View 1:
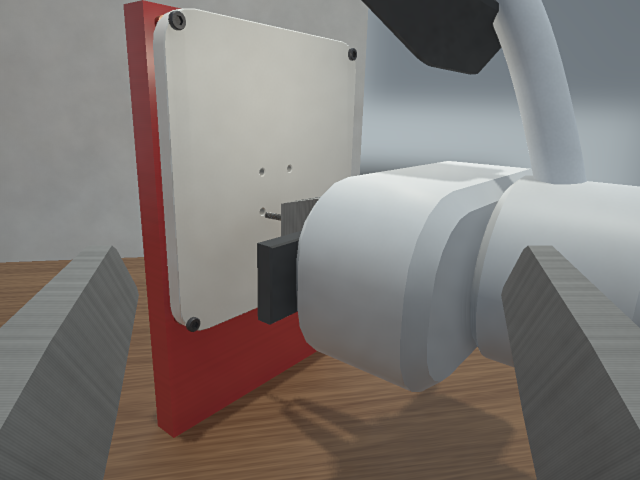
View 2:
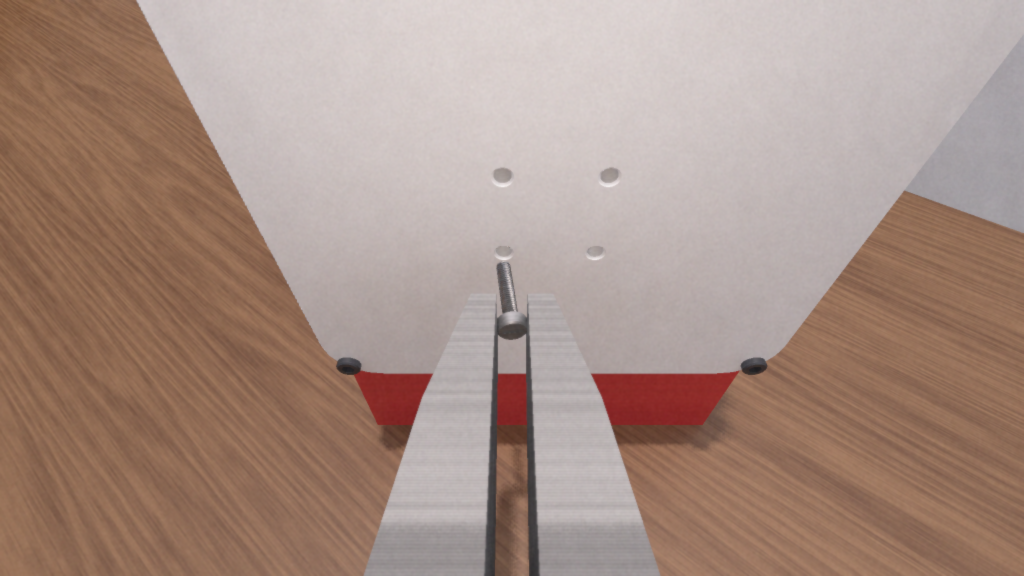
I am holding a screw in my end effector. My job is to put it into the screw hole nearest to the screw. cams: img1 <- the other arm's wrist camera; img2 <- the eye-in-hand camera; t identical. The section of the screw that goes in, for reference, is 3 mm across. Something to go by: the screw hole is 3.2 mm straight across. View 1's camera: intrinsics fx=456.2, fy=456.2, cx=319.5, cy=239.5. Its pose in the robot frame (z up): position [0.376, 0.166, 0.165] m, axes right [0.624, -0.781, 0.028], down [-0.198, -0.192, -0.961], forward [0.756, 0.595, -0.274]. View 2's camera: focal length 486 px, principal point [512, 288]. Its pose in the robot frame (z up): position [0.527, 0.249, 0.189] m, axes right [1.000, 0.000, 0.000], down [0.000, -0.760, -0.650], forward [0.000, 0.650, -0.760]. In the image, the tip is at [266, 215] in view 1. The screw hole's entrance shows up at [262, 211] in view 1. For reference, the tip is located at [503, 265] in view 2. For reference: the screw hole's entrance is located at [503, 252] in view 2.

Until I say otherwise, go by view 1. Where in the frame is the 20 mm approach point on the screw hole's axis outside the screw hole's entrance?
[294, 218]
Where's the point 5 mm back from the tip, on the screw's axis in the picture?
[274, 216]
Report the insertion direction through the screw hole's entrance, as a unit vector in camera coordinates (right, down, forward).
[-0.78, -0.19, 0.59]
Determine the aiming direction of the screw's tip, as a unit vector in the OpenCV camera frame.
[-0.85, -0.17, 0.50]
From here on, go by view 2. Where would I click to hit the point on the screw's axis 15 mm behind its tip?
[511, 325]
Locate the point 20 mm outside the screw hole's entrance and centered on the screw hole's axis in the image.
[502, 332]
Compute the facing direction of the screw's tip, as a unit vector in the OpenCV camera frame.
[-0.12, -0.76, 0.64]
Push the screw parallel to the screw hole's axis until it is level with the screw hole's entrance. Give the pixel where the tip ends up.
[503, 256]
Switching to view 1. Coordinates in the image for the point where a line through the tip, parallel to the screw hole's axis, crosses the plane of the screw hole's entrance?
[262, 214]
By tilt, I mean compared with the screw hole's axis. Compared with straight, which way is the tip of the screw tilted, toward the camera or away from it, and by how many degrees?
Toward the camera, 7°
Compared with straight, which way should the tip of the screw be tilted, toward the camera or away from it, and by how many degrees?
Away from the camera, 7°
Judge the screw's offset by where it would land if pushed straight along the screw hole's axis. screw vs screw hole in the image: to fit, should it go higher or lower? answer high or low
high
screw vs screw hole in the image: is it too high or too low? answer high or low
low
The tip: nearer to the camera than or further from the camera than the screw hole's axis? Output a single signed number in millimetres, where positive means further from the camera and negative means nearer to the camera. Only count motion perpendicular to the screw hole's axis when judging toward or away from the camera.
0.2
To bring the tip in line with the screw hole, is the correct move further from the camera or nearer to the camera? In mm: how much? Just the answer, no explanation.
Nearer, 0.2 mm
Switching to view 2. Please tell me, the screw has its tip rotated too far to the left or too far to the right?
Too far to the left.
